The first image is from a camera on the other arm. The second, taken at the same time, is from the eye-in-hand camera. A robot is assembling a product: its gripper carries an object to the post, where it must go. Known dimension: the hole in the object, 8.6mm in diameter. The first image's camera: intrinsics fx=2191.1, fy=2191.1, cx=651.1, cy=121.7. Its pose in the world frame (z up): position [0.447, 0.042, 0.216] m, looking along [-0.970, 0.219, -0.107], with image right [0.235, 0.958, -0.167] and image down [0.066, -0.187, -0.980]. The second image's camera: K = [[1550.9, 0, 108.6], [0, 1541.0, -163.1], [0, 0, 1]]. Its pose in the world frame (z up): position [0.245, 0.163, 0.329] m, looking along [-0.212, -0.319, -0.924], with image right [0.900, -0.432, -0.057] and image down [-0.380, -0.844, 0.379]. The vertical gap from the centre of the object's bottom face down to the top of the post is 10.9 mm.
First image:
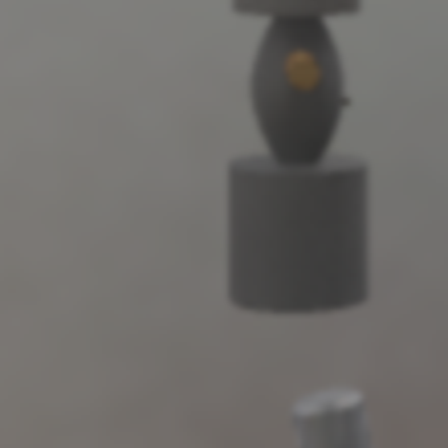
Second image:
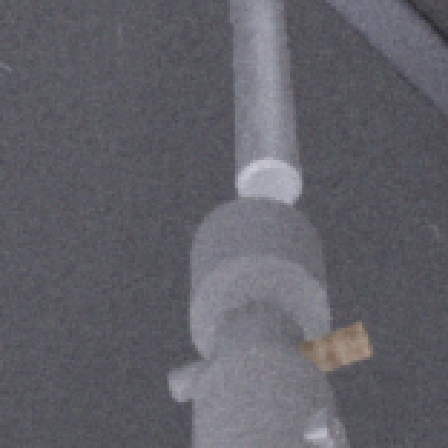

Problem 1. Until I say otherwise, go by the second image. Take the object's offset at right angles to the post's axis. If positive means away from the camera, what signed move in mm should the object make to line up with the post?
-1.5 mm
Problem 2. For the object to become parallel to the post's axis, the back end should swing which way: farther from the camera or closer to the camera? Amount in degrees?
Farther, 10°
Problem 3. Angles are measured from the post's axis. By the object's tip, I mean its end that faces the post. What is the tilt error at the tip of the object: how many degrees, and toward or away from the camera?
10° away from the camera
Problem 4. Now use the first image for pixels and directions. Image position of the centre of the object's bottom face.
[299, 298]
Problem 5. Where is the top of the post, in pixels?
[325, 396]
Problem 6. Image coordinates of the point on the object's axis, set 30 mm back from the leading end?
[297, 29]
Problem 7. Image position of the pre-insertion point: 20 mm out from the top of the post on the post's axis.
[292, 220]
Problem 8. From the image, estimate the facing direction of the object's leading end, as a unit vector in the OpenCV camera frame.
[-0.01, 0.99, 0.13]
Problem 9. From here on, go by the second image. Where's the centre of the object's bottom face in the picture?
[256, 255]
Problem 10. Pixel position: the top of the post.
[269, 189]
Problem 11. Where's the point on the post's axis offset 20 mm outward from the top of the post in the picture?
[276, 293]
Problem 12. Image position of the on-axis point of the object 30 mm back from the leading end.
[263, 395]
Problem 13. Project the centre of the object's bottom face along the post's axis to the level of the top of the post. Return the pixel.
[253, 200]
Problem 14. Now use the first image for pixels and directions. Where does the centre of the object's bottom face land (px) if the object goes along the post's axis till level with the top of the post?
[317, 393]
